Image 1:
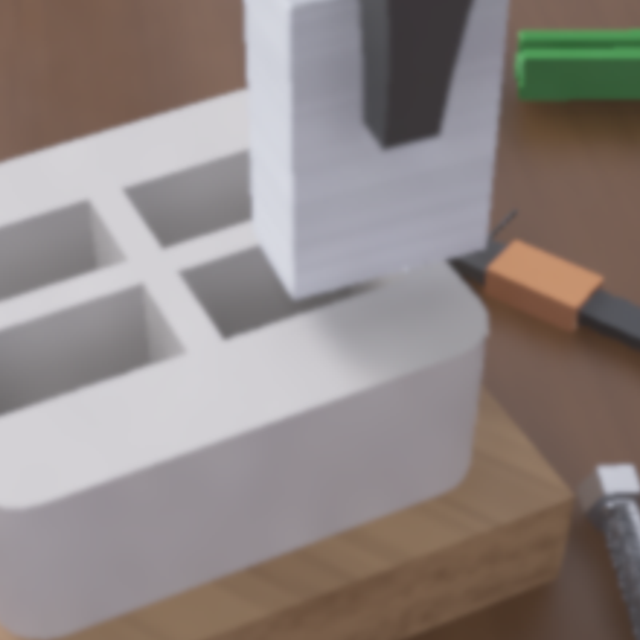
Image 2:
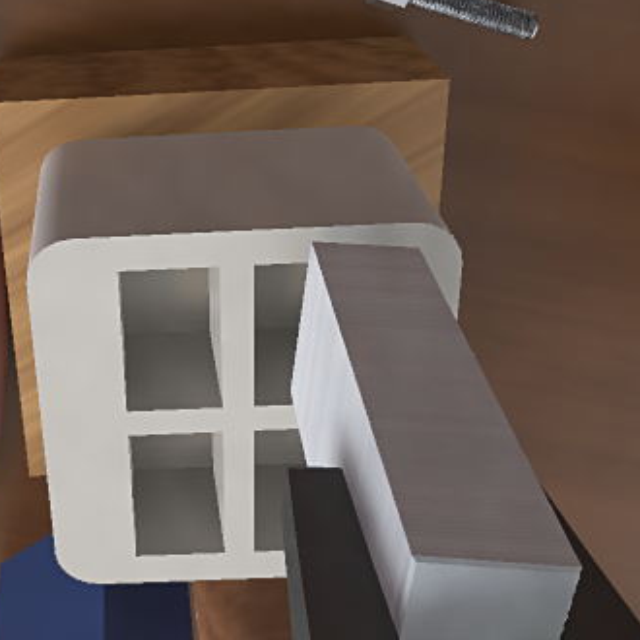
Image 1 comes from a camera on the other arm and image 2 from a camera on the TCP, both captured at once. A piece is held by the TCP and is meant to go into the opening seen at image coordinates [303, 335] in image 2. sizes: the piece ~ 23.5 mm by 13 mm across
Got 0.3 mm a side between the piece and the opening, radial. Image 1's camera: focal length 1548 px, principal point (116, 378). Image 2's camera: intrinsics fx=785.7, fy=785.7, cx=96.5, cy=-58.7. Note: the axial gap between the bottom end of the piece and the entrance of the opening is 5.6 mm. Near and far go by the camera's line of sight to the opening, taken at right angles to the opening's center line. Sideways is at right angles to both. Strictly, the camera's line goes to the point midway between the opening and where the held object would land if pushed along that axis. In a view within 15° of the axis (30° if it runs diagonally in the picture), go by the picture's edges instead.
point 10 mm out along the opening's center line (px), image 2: (323, 398)
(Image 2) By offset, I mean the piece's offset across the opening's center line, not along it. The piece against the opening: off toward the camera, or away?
toward the camera
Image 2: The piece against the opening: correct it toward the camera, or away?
away
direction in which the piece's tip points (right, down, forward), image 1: [0.09, 0.73, 0.68]
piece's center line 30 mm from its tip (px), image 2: (438, 572)
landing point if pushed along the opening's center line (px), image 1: (365, 278)
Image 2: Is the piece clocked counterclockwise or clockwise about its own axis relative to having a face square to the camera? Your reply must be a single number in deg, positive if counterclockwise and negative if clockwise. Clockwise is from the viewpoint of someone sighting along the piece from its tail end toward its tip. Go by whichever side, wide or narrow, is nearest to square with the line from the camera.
-22
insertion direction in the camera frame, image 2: [0.01, -0.30, 0.95]
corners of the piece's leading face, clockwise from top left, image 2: (310, 239), (418, 246), (390, 395), (290, 389)
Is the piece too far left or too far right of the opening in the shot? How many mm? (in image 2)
Right, 7 mm
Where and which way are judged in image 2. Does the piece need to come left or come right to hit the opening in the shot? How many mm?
Left, 7 mm
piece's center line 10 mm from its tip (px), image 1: (369, 172)
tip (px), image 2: (351, 320)
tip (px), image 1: (367, 242)
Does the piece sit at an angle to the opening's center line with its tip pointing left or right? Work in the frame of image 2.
right
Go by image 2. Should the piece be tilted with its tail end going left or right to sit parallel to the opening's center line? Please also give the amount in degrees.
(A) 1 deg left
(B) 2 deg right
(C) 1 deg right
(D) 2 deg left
B
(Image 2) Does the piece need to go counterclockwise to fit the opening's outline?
Yes
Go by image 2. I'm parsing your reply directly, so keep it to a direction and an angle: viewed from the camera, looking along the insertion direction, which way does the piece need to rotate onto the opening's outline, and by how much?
counterclockwise 5°
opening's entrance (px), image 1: (290, 274)
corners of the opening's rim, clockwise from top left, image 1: (176, 271), (353, 213), (407, 278), (223, 341)
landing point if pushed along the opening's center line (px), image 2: (339, 288)
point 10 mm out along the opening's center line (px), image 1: (291, 210)
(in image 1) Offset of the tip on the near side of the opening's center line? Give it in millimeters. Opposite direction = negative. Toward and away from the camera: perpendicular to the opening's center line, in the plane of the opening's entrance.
0
